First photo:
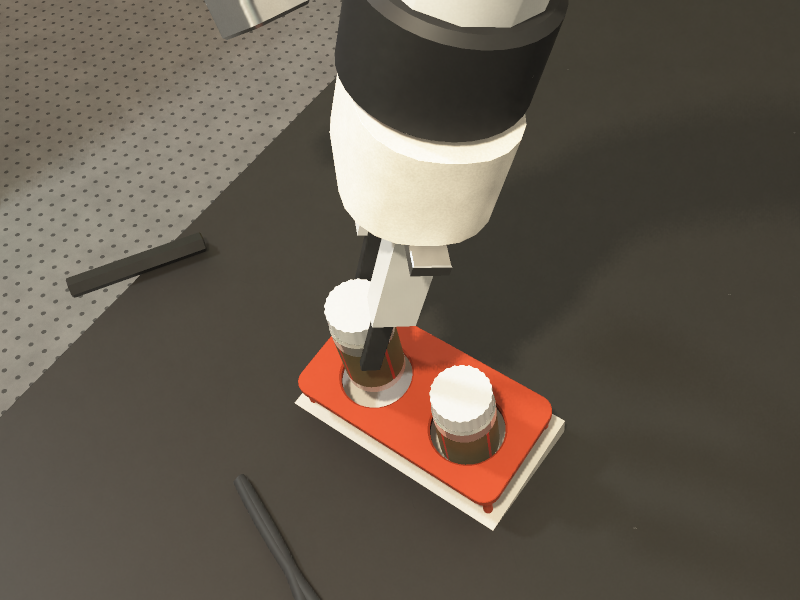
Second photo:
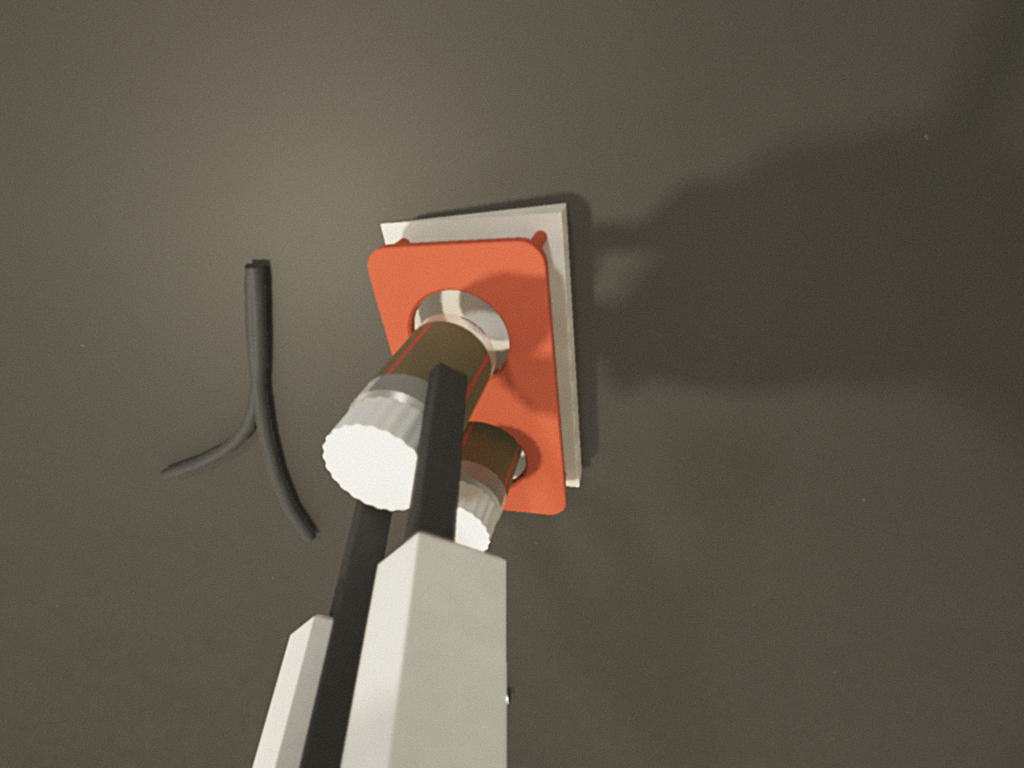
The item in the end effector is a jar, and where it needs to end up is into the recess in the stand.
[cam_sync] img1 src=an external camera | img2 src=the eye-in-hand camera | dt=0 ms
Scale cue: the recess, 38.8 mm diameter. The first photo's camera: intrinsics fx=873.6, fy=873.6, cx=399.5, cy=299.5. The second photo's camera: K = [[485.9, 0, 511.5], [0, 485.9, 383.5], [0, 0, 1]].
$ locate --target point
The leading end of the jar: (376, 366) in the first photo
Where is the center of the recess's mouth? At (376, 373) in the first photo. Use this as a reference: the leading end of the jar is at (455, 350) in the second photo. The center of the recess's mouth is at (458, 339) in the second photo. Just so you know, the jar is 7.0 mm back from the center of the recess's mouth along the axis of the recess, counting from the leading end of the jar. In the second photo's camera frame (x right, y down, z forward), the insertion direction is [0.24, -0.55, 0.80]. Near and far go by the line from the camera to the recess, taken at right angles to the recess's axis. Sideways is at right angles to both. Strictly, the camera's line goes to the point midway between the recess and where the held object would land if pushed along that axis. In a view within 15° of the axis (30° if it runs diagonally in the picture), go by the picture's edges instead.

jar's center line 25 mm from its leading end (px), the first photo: (368, 344)
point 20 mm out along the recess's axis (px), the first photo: (370, 356)
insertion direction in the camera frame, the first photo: [0.14, 0.52, 0.84]
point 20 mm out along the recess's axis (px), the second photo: (439, 367)
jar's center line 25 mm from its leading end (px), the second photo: (430, 388)
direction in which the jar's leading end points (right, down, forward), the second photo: [0.24, -0.55, 0.80]
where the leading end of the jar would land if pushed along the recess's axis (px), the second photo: (461, 341)
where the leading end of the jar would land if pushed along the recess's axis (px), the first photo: (378, 372)
